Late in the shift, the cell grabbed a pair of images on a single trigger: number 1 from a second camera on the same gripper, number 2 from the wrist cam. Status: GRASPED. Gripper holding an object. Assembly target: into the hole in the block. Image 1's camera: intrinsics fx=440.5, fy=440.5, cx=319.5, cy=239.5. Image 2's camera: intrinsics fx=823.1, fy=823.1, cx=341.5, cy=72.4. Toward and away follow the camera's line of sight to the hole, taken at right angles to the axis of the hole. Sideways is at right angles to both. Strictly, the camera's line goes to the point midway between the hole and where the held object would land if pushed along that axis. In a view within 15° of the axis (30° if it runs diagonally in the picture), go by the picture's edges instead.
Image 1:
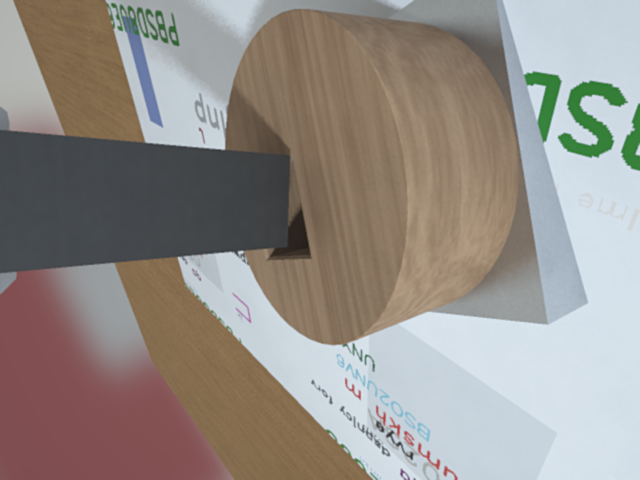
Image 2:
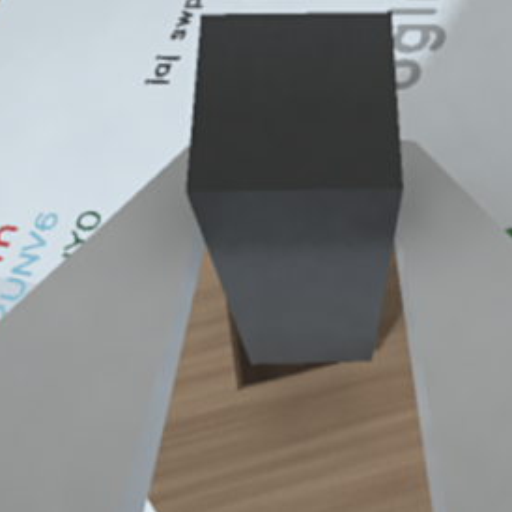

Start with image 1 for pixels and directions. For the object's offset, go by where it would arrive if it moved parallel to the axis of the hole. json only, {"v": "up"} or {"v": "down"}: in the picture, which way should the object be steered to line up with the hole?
{"v": "down"}

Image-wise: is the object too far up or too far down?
Too far up

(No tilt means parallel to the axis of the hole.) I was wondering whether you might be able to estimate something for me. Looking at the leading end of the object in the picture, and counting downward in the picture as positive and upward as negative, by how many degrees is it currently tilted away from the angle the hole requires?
+7°

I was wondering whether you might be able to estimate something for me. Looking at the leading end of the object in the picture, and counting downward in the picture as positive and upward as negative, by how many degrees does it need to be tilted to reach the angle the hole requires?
-7°

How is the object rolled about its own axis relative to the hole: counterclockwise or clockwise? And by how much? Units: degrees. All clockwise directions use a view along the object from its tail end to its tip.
clockwise, 12 degrees

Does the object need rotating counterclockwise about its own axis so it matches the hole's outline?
yes

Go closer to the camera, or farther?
Farther.

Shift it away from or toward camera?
Away

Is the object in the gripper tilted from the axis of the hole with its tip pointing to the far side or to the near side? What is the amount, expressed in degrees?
far side, 9 degrees

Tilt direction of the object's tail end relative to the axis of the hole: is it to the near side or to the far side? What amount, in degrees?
near side, 9 degrees
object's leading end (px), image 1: (262, 199)
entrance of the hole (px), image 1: (277, 213)
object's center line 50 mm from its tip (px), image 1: (82, 198)
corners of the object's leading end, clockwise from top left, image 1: (239, 156), (290, 155), (287, 246), (238, 236)
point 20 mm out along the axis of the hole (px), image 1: (218, 223)
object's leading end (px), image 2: (311, 302)
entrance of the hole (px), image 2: (292, 309)
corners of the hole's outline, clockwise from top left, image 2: (225, 270), (339, 240), (365, 351), (241, 384)
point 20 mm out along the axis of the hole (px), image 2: (275, 270)
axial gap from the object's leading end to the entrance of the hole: 6 mm
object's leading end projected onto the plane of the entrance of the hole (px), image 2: (315, 312)
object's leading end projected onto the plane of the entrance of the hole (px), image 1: (278, 196)

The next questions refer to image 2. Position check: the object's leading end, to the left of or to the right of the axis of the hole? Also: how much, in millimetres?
right, 4 mm

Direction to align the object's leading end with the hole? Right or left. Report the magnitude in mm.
left, 4 mm
